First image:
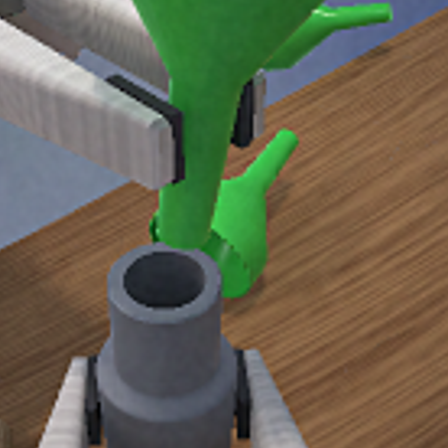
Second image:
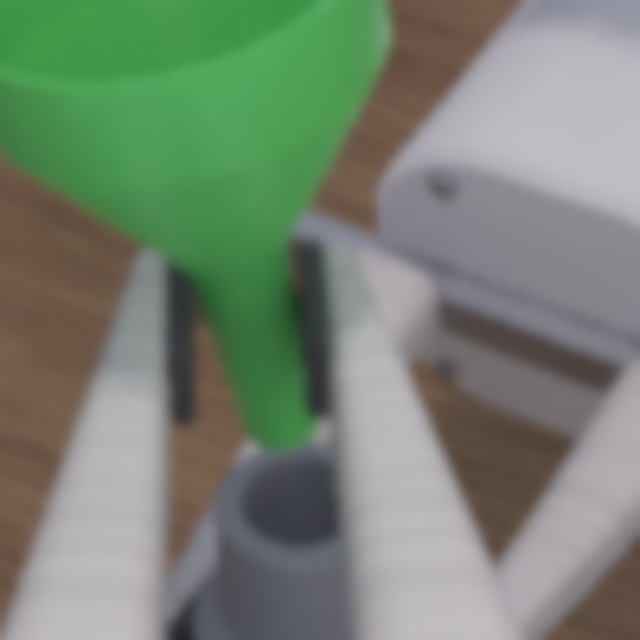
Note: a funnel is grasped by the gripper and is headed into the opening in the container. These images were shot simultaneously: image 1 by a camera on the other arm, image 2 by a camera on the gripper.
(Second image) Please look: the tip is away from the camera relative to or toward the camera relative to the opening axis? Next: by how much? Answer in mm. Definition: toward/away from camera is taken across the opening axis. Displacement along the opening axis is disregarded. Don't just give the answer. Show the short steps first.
The second image: tip at (282, 424), opening at (300, 500)
The first image: tip at (182, 234), opening at (164, 279)
Let g be the gap along the axis, d the offset away from the second image's camera, and s the offset to the right in the second image
s ≈ -1.9 mm
In the second image it looks 8.4 mm out along the axis: 0.65 g + 0.76 d + 0.01 s = 8.4
In the first image it looks 6.7 mm out along the axis: 0.71 g - 0.57 d - 0.41 s = 6.7
Solving: g = 10.2 mm, d = 2.3 mm
Answer: 2.3 mm away

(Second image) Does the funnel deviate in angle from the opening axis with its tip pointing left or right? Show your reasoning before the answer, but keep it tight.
Tip at (282, 424)
50 mm back along its center line: (177, 40)
If it were straight, that would be at (275, 31)
The difference has a component of 98.4 px left
At about 11.38 px/mm, that's 98.4 / 11.38 = 8.6 mm
Its tail end leans asin(8.6 / 50) = 10° that way, so its tip points right
Answer: Right

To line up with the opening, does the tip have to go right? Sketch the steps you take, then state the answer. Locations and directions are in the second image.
Tip at (282, 424), opening at (300, 500)
Gap along the axis ≈ 10.2 mm
Pushed straight in, it lands at (283, 485)
Its miss has a component of 17.0 px left
Scale that way ≈ 9.14 px/mm
Offset = 17.0 / 9.14 = 1.9 mm
Answer: Yes

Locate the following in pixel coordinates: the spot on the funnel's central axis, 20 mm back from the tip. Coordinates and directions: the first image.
(201, 115)

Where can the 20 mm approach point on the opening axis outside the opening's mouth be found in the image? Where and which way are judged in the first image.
(161, 179)

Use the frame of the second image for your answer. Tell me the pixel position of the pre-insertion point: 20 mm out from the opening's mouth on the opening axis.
(300, 376)

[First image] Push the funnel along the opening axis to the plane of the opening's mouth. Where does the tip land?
(182, 282)
